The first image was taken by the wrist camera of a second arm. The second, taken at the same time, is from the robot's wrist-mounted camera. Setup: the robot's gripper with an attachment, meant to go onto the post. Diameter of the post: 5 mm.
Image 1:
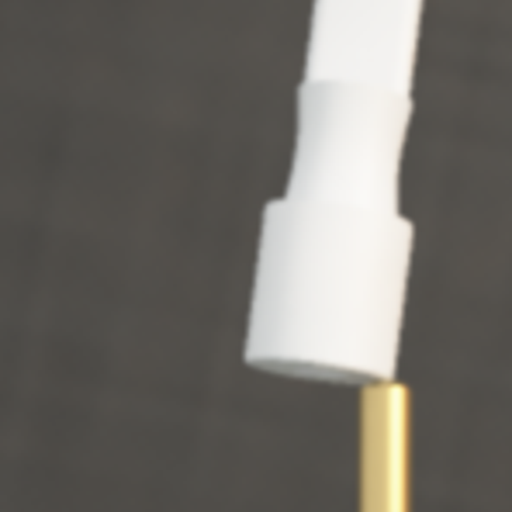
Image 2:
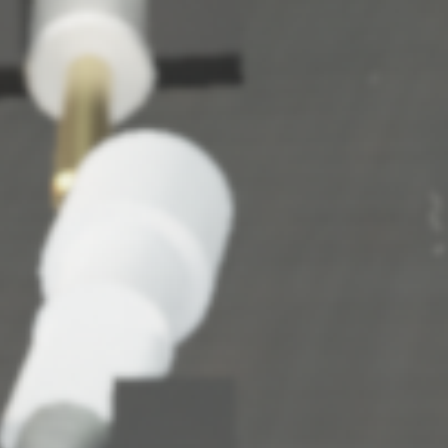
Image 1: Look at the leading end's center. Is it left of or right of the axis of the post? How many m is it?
left, 0.0063 m

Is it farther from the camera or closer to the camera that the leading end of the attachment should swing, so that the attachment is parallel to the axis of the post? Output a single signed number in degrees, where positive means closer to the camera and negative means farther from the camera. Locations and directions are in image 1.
6

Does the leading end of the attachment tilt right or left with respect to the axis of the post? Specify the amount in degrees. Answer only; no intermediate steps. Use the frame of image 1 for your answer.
left, 7°

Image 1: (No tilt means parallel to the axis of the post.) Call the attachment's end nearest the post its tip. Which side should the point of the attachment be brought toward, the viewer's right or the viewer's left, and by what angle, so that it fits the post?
The viewer's right, 7°
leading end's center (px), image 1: (318, 372)
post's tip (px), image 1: (384, 384)
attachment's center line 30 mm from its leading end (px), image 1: (360, 59)
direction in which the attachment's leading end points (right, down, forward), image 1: [-0.13, 0.99, -0.04]
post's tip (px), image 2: (80, 200)
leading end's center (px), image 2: (151, 205)
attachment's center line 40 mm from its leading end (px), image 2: (73, 428)
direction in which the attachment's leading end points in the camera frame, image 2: [0.15, -0.44, 0.88]
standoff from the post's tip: 0.0012 m
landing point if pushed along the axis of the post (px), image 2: (151, 198)
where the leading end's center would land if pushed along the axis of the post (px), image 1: (318, 385)
